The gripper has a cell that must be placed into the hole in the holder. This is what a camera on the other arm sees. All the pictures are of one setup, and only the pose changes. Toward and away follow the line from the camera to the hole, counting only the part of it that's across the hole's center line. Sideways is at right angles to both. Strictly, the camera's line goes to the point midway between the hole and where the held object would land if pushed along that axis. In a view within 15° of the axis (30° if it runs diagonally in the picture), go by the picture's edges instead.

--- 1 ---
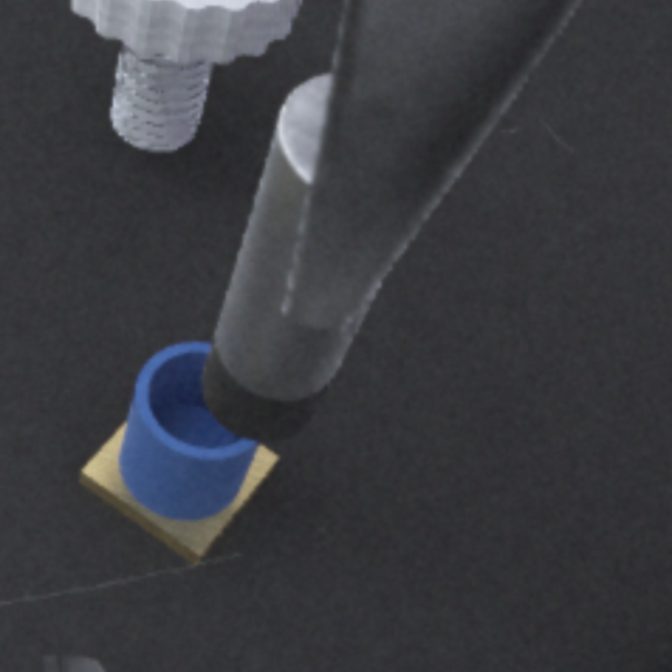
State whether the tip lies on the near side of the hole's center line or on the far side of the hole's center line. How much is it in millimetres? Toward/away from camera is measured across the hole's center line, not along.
Near side, 4.9 mm
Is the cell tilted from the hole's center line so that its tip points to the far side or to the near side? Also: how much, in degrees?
Far side, 8°

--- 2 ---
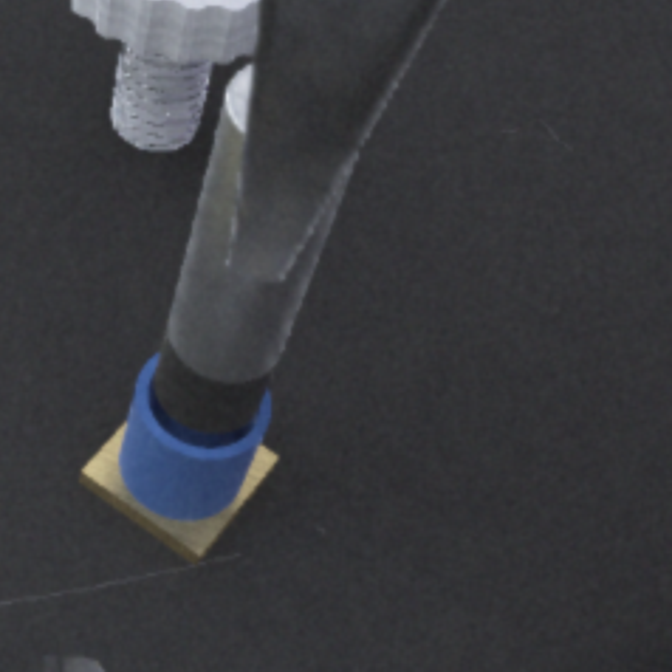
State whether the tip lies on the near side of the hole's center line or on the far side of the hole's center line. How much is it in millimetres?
0.0 mm
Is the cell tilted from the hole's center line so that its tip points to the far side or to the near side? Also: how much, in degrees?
0°

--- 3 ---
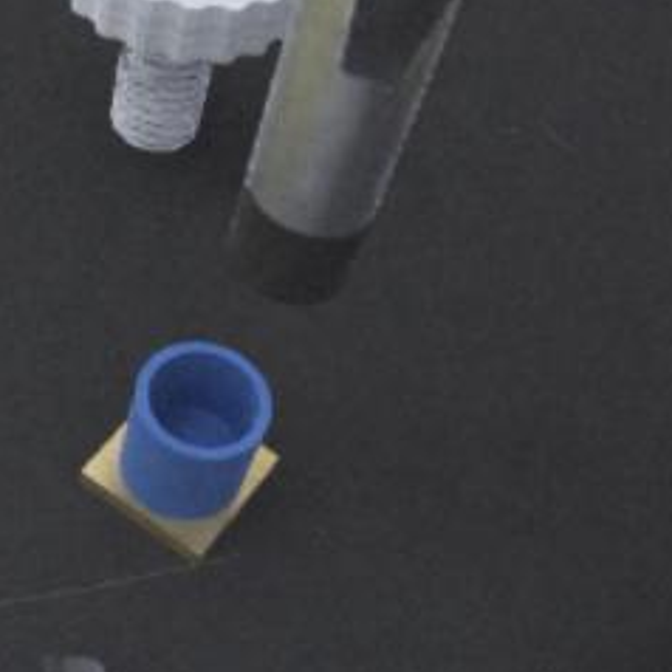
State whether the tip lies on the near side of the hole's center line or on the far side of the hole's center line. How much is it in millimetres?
Far side, 1.9 mm
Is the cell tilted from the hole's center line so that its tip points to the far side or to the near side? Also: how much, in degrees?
0°

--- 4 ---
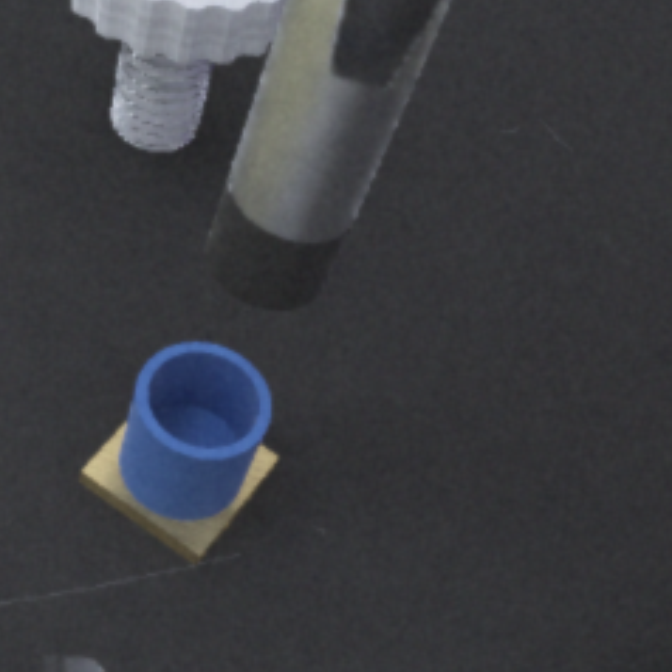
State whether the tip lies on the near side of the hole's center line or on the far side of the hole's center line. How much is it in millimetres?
Far side, 1.8 mm
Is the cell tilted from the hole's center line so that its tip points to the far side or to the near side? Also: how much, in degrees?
Near side, 2°

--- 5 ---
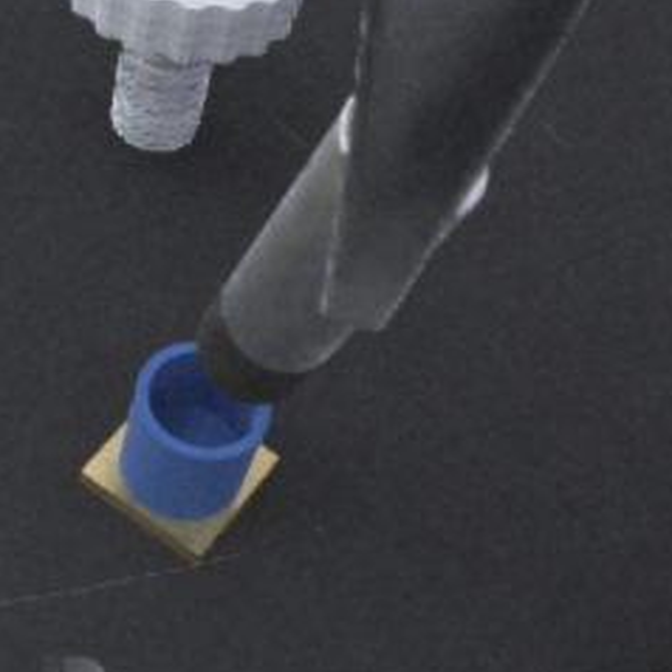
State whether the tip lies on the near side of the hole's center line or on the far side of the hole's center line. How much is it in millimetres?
Near side, 0.3 mm
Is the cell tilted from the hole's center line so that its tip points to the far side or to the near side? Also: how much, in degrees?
Far side, 12°

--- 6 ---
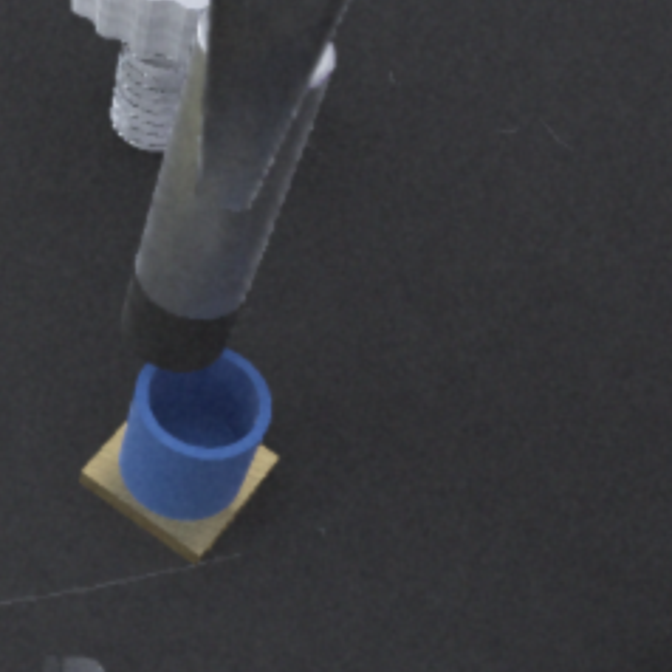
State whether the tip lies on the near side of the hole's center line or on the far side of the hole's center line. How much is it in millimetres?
Far side, 6.0 mm

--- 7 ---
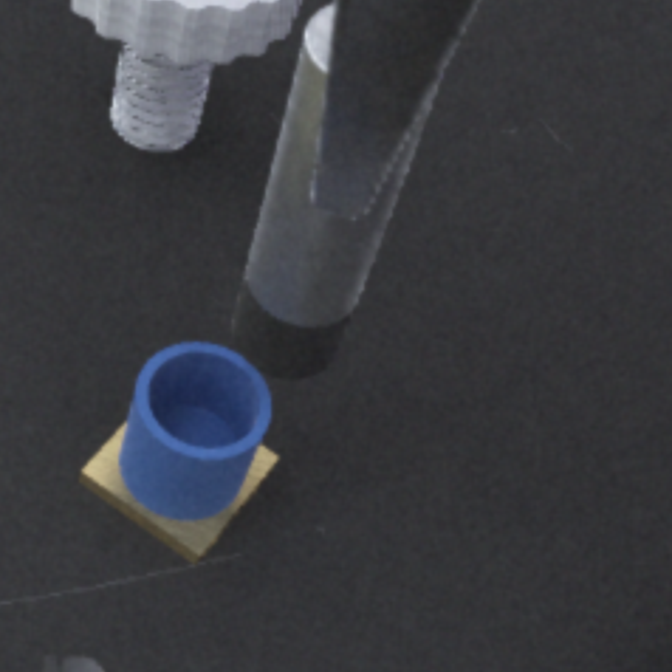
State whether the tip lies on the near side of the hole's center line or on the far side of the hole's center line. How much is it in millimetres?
Far side, 8.5 mm
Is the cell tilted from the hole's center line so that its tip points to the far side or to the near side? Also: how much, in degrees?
Far side, 2°

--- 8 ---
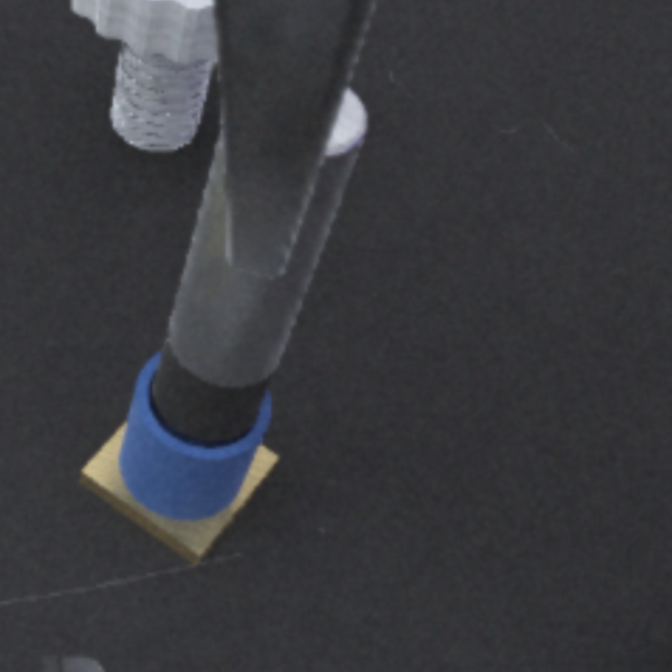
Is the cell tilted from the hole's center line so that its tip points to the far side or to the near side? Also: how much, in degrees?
Near side, 3°
